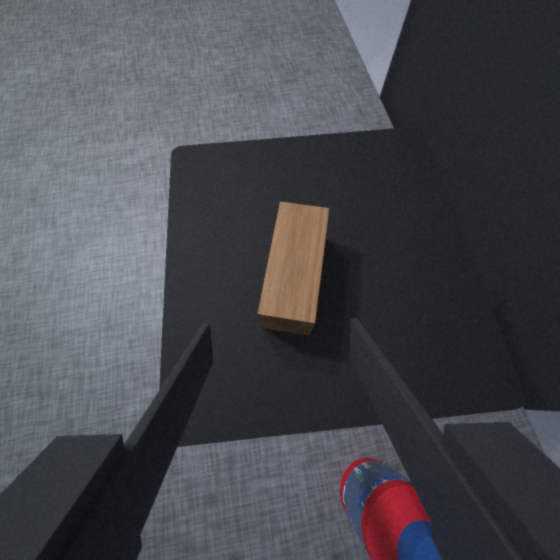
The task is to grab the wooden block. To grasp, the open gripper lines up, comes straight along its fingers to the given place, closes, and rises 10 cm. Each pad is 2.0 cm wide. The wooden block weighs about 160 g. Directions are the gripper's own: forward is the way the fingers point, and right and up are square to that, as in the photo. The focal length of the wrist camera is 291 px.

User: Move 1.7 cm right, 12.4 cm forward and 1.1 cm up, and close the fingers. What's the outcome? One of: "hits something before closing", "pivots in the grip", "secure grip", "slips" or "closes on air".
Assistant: secure grip

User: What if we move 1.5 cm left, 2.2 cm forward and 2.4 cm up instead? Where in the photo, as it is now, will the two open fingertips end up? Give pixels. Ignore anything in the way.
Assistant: [189, 281] and [312, 277]

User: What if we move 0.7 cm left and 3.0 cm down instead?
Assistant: [202, 399] and [333, 395]

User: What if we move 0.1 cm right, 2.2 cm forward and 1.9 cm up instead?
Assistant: [220, 289] and [341, 285]

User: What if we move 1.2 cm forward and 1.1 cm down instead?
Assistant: [218, 351] and [343, 347]
